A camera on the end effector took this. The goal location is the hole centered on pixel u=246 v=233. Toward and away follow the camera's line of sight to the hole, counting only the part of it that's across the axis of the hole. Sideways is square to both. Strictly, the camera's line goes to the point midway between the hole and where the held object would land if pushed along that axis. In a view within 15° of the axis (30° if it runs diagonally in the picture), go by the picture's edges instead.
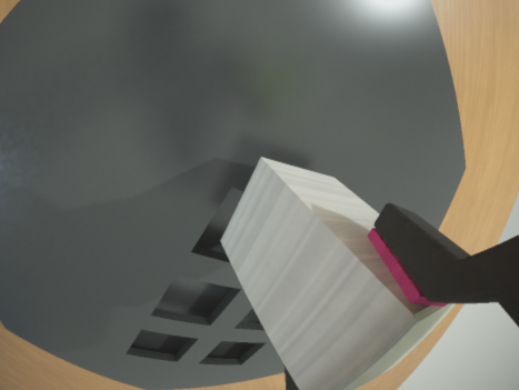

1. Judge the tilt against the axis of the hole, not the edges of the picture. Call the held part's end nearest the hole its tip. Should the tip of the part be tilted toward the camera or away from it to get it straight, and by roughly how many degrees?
Away from the camera, 3.8°
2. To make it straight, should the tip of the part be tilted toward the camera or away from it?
The tip should be tilted 3.8° away from the camera.
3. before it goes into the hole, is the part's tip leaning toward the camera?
yes
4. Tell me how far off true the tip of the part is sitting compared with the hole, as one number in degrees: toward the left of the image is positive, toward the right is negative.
4.2°
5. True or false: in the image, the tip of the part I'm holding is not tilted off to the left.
False
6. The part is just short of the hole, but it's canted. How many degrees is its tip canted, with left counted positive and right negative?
+4.2°
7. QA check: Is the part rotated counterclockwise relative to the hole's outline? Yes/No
Yes
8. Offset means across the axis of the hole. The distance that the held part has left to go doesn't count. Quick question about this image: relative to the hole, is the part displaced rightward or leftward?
It's displaced rightward.
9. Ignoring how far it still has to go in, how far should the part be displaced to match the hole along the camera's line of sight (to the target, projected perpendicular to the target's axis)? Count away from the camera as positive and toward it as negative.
+11.6 mm
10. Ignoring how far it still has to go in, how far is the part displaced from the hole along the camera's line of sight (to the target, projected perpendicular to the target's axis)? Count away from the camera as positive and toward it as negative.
-11.6 mm
